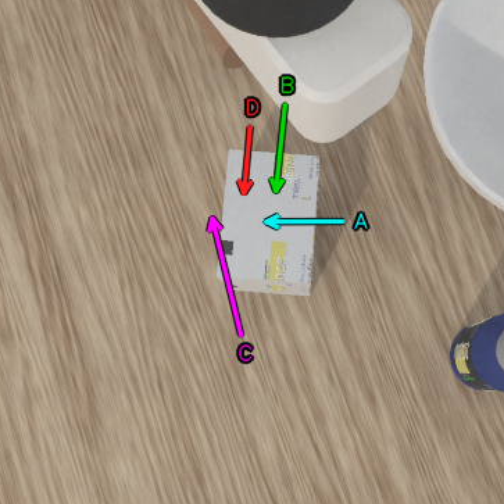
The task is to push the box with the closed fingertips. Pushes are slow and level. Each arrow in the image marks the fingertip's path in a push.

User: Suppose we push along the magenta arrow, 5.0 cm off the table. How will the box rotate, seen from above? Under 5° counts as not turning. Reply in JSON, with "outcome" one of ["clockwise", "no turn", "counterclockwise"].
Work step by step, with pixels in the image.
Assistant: The push goes from (241, 334) to (212, 218).
In the image, it goes mostly up.
The center of mass is at (271, 227). Projected to the push's height, it's at (269, 218).
The push's line passes left of the center of mass.
Pushing up, left of the center of mass, turns it clockwise.
Answer: {"outcome": "clockwise"}
